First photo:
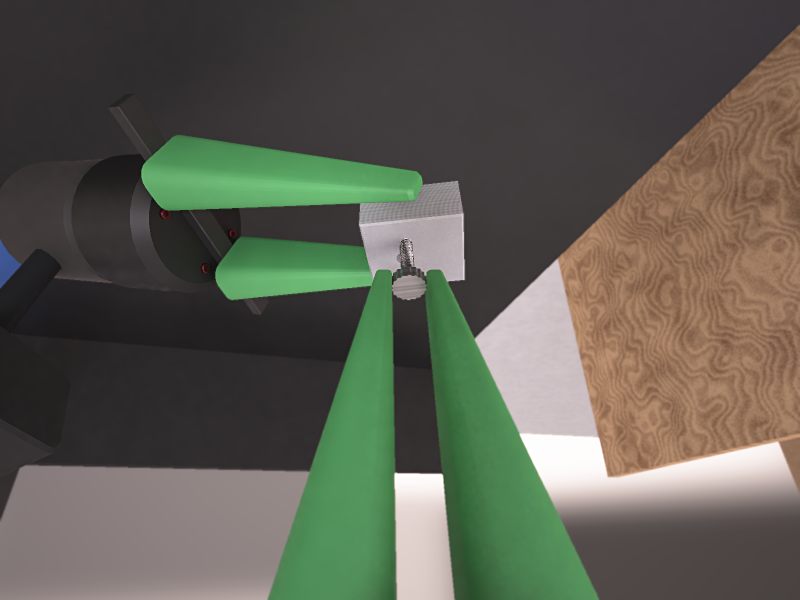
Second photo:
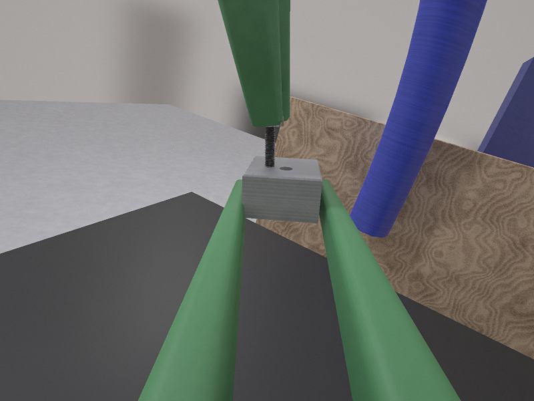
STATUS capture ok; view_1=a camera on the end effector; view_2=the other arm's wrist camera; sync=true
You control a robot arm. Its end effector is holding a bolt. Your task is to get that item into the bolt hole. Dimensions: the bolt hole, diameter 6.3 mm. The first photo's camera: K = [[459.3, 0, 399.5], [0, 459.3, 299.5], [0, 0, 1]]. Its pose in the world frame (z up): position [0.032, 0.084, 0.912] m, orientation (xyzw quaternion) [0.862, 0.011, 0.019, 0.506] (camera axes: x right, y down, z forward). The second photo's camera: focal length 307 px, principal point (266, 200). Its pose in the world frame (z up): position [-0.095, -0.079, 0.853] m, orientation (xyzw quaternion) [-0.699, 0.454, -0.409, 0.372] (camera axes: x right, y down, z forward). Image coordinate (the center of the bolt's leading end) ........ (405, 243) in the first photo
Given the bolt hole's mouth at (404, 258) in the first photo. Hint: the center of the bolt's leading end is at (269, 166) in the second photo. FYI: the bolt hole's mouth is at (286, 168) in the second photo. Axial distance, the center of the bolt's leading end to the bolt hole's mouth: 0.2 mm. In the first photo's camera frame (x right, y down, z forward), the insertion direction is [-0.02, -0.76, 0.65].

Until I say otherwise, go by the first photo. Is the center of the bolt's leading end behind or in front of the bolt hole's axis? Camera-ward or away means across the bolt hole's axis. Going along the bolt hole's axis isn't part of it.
in front

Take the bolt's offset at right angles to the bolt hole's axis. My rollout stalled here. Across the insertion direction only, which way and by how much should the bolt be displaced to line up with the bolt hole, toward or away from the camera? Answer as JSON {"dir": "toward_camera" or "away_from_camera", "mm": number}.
{"dir": "away_from_camera", "mm": 8}

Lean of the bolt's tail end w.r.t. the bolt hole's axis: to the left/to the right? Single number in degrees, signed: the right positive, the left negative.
1

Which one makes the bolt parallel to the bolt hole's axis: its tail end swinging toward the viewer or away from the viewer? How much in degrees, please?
away, 2°

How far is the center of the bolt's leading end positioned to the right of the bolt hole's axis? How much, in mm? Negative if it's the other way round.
1

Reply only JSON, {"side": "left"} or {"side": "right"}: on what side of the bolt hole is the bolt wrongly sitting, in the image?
{"side": "right"}

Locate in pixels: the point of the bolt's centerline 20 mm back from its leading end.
(408, 281)

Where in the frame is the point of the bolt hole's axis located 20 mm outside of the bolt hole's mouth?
(406, 297)

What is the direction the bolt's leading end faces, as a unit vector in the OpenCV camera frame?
[-0.04, -0.74, 0.68]

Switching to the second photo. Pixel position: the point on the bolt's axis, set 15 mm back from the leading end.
(270, 134)

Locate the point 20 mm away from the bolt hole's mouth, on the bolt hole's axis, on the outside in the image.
(288, 124)

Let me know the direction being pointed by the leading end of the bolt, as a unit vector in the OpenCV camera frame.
[-0.01, 0.94, 0.33]

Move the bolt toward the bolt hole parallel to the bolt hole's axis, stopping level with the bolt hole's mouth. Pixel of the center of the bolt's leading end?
(269, 166)

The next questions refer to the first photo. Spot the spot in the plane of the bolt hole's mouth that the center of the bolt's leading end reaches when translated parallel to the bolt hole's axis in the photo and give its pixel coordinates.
(405, 242)
